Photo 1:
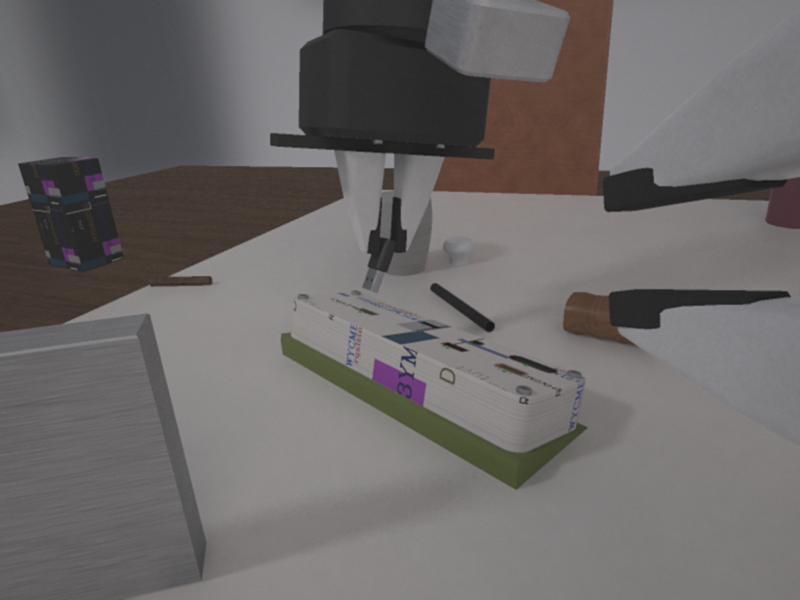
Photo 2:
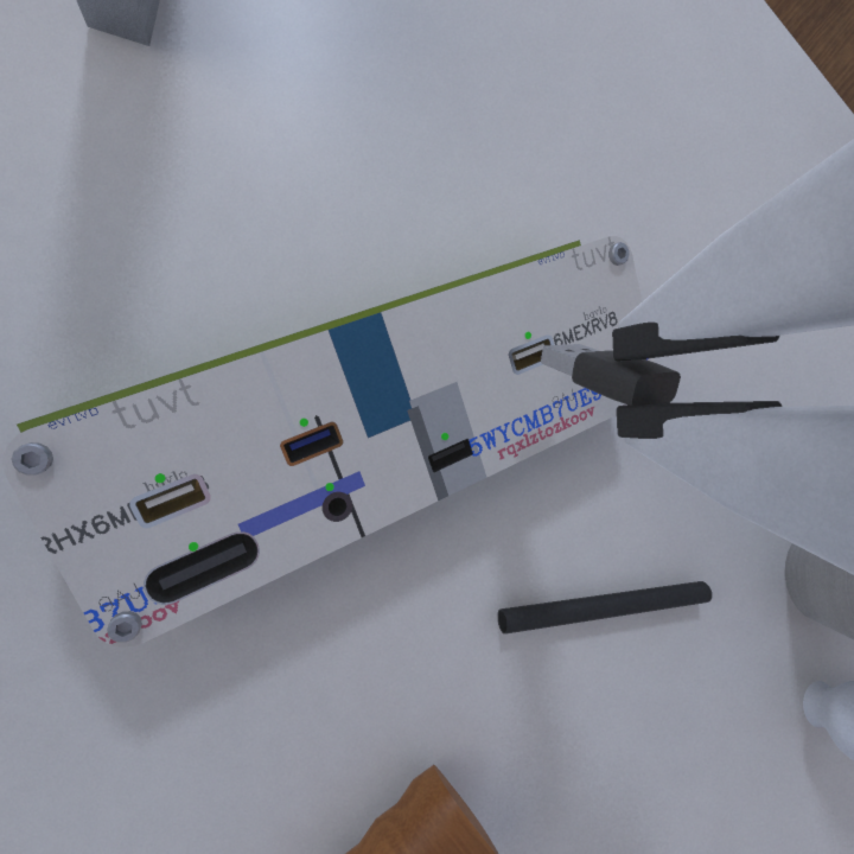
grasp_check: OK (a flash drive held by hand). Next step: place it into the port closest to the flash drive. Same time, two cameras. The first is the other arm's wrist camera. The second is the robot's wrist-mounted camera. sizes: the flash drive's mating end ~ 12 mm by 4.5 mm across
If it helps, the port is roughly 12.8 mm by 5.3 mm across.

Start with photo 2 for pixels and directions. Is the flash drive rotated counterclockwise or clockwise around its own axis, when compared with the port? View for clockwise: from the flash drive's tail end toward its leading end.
Clockwise
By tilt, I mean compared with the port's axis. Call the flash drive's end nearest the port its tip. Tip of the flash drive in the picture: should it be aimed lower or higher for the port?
lower
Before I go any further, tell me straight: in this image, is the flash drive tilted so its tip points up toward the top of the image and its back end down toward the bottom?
Yes
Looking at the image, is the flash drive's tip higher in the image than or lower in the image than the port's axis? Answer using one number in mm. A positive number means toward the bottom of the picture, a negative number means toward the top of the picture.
0.0
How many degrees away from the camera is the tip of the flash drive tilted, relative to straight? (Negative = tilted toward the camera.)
-5°
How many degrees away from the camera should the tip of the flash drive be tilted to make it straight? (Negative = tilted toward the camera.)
5°
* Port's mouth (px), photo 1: (367, 311)
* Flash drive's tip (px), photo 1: (369, 290)
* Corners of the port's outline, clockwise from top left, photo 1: (356, 309), (363, 308), (378, 314), (371, 315)
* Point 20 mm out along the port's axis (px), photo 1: (371, 276)
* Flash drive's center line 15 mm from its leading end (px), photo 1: (378, 264)
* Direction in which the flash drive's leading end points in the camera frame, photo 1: [-0.33, 0.94, 0.00]
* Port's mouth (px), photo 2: (532, 354)
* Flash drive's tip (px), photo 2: (560, 353)
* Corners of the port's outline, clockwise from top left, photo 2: (511, 353), (549, 337), (553, 356), (516, 371)
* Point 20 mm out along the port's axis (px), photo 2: (581, 352)
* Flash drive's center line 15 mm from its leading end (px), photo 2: (604, 369)
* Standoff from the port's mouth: 12.0 mm
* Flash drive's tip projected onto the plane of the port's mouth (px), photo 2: (532, 354)
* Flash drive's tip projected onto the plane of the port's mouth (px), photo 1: (367, 311)
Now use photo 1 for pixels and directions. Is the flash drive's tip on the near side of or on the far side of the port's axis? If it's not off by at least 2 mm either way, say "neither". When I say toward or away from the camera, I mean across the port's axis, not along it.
neither
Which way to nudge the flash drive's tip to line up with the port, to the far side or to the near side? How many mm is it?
0.0 mm
